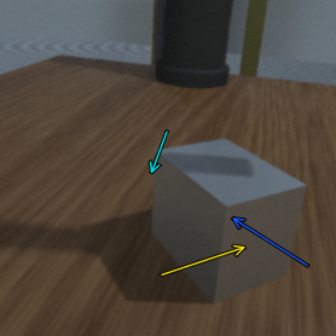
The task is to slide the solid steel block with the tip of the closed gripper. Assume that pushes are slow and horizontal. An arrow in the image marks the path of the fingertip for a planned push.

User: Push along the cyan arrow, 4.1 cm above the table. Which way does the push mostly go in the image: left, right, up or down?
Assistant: down

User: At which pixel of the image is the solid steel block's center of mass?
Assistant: [220, 211]

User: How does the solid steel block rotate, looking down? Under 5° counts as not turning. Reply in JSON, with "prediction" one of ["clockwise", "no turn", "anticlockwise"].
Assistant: {"prediction": "anticlockwise"}
